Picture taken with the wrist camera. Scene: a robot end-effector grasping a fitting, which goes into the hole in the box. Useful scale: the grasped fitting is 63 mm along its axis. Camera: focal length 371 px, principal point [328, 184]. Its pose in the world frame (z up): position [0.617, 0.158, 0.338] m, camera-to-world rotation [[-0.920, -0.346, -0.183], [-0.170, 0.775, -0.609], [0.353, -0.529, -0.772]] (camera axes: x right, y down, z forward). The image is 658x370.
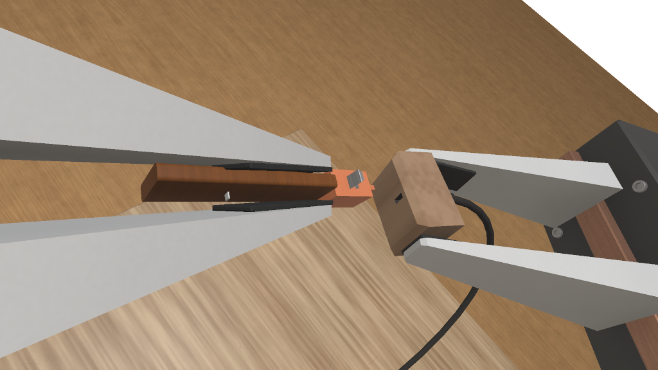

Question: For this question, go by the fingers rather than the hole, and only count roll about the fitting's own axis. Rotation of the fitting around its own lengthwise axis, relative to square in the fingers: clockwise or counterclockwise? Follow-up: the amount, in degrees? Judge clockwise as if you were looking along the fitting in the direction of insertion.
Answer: Unclear from this view: somewhere between 16.0 degrees counterclockwise and 47.0 degrees counterclockwise. A closer look or another angle would help.
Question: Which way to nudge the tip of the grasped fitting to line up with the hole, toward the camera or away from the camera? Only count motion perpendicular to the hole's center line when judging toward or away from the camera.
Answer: Away
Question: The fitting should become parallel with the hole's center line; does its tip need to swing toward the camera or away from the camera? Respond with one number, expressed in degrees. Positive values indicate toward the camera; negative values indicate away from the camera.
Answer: 15.4
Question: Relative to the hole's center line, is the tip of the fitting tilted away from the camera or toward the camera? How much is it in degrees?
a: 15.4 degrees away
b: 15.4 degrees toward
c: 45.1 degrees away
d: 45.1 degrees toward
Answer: a
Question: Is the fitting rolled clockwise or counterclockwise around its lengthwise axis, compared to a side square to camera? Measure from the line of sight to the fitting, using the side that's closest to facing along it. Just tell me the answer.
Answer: Counterclockwise
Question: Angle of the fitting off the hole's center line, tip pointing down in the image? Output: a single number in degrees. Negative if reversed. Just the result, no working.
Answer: 1.0
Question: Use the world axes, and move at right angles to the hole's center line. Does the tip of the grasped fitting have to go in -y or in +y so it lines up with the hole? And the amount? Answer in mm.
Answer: +y, 1 mm
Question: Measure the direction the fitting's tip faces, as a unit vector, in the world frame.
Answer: [-0.83, -0.50, -0.24]
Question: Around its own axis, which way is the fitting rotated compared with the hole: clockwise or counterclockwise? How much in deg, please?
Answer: Unclear from this view: somewhere between 18.0 degrees clockwise and 13.0 degrees counterclockwise. A closer look or another angle would help.
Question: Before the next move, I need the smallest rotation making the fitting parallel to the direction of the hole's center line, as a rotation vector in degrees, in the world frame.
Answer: [-6, 13, -7]
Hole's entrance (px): [398, 198]
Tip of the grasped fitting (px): [370, 190]
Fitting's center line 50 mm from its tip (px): [210, 185]
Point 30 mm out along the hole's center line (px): [311, 199]
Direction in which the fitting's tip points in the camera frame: [0.76, 0.03, 0.64]
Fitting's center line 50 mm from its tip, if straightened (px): [196, 190]
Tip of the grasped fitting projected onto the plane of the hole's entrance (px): [401, 190]
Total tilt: 15.5 degrees
